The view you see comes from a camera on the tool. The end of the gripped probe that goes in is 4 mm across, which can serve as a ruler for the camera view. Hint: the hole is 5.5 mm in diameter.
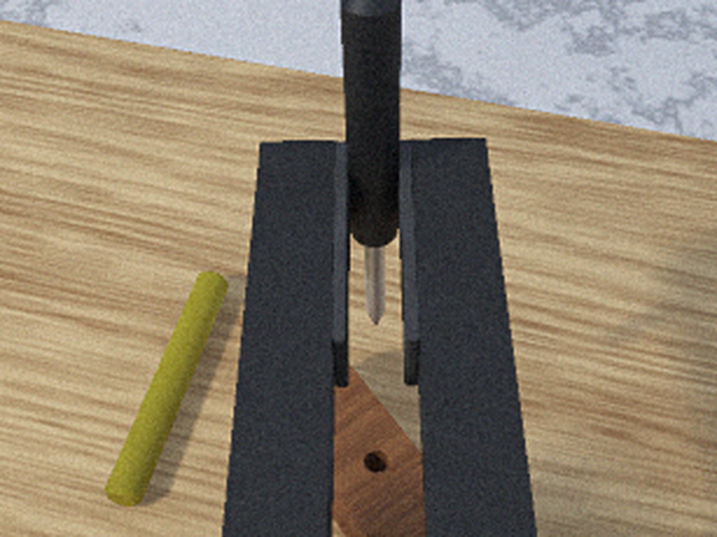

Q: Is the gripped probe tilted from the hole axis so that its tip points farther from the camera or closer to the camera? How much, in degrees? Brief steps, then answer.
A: Tip at [375, 324]
50 mm back along its center line: [373, 155]
If it were straight, that would be at [378, 153]
The difference has a component of 2.5 px closer to the camera
At about 4.38 px/mm, that's 2.5 / 4.38 = 0.6 mm
Its upper end leans asin(0.6 / 50) = 1° that way, so its tip points farther from the camera
=> farther, 1°

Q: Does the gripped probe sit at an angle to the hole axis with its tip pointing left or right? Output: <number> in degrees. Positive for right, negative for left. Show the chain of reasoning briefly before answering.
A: Tip at [375, 324]
50 mm back along its center line: [373, 155]
If it were straight, that would be at [378, 153]
The difference has a component of 4.7 px left
At about 6.13 px/mm, that's 4.7 / 6.13 = 0.8 mm
Its upper end leans asin(0.8 / 50) = 1° that way, so its tip points right
=> 1

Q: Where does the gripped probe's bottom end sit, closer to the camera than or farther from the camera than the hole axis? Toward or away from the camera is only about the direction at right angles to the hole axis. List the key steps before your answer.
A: Tip at [375, 324], hole at [376, 460]
Gap along the axis ≈ 39.6 mm
Pushed straight in, it lands at [374, 418]
Its miss has a component of 42.1 px farther from the camera
Scale that way ≈ 3.94 px/mm
Offset = 42.1 / 3.94 = 10.7 mm
=> farther

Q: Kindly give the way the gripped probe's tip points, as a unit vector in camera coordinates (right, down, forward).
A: [0.01, 0.65, 0.76]

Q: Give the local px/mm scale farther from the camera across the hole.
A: 4.1
